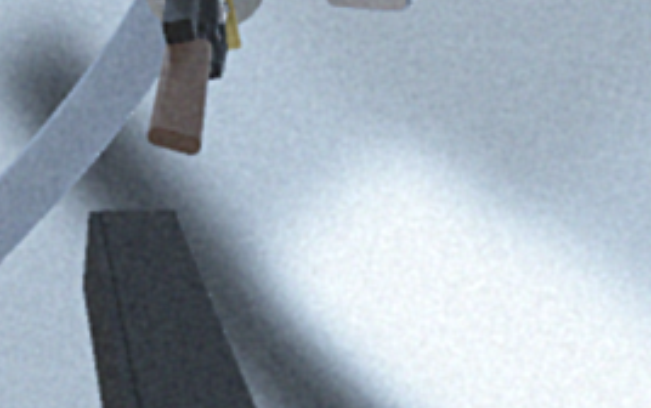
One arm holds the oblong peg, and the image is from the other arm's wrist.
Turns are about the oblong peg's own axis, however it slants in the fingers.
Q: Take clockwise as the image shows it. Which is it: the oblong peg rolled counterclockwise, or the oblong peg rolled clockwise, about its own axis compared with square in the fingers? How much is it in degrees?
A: clockwise, 26 degrees
